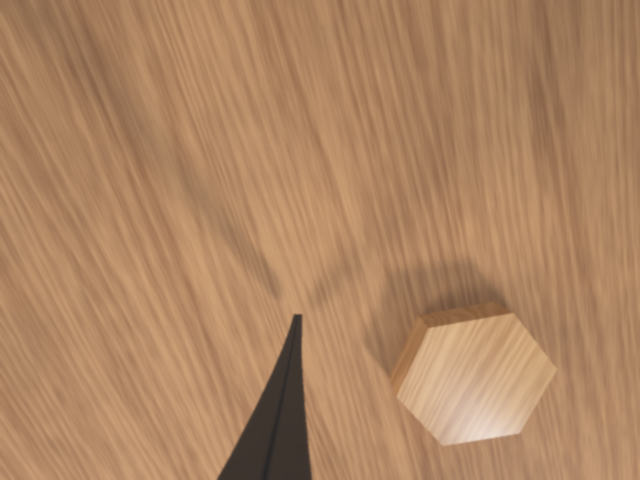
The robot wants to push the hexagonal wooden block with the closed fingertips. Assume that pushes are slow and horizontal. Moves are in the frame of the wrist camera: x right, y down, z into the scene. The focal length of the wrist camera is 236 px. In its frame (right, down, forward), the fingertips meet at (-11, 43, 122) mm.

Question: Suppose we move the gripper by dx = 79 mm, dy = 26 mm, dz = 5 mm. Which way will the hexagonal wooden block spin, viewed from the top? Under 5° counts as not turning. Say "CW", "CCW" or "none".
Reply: none
